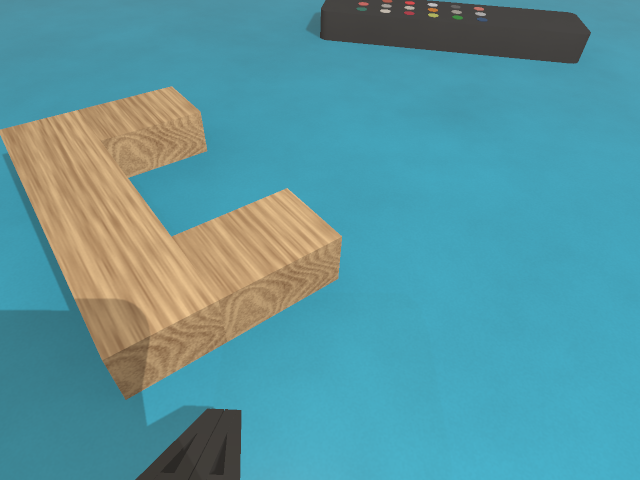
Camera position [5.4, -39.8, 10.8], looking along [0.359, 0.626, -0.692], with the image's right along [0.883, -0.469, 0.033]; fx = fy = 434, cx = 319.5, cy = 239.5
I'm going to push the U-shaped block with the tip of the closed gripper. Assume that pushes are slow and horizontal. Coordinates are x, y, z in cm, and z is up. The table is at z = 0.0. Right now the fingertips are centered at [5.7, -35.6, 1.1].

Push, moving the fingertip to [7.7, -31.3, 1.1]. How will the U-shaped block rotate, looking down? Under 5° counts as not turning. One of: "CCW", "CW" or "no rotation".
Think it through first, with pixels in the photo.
The push goes from [224, 437] to [243, 273].
In the photo, it goes mostly up.
The center of mass is at [137, 205]. Projected to the push's height, it's at [136, 201].
The push's line passes right of the center of mass.
Pushing up, right of the center of mass, turns it counterclockwise.
Answer: CCW

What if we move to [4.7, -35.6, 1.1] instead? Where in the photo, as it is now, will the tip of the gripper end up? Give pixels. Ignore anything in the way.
[178, 459]

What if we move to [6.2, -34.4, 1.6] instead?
[226, 371]
